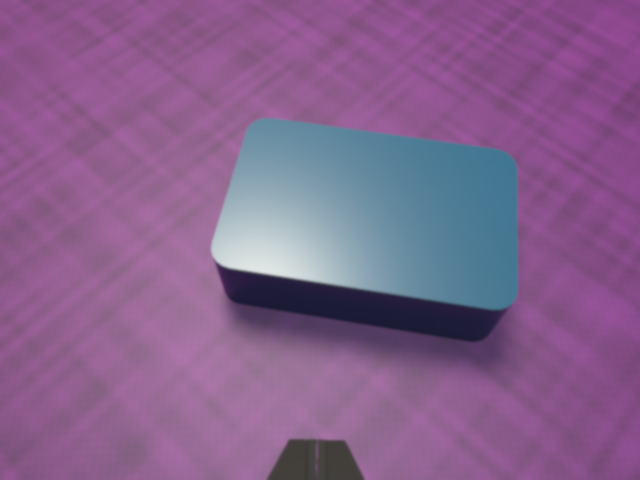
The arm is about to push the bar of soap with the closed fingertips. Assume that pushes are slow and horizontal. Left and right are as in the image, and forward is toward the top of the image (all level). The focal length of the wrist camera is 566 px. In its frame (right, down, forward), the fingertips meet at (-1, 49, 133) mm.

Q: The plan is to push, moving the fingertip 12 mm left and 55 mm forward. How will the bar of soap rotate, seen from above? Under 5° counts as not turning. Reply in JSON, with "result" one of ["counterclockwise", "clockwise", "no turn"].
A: {"result": "clockwise"}

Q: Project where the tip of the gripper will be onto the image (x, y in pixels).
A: (275, 243)

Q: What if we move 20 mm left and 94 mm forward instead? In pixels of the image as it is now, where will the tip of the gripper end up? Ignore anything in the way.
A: (254, 136)

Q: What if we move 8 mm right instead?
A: (351, 447)
